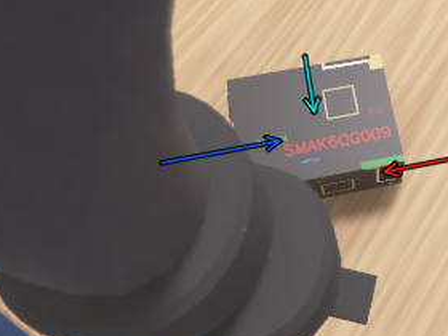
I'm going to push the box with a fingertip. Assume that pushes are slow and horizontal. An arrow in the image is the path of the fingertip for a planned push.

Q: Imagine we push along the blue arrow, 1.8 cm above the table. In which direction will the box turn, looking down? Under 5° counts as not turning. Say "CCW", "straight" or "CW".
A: straight
